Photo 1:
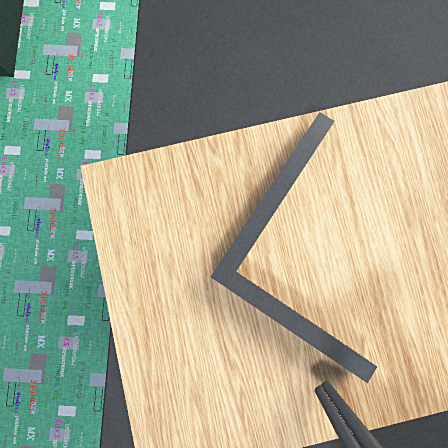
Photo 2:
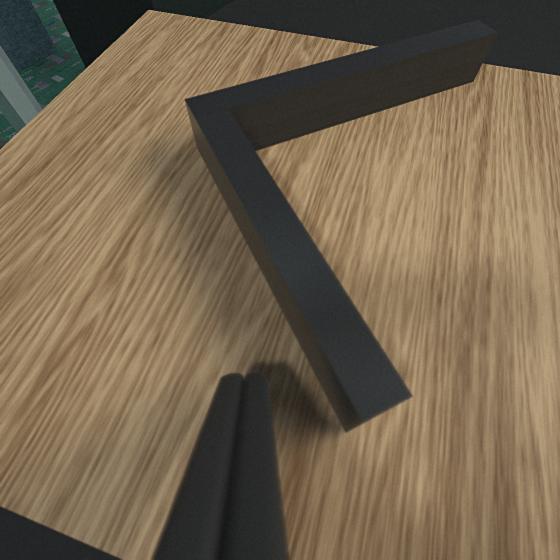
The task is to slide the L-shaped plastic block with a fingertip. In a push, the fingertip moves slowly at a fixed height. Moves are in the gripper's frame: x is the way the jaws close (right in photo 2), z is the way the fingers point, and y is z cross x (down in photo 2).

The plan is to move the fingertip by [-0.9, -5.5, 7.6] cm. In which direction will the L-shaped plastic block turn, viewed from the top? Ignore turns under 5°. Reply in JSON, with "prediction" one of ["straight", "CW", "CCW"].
{"prediction": "straight"}

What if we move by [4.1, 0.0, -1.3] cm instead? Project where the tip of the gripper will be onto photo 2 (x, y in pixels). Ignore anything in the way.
[399, 411]

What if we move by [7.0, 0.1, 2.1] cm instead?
[448, 338]
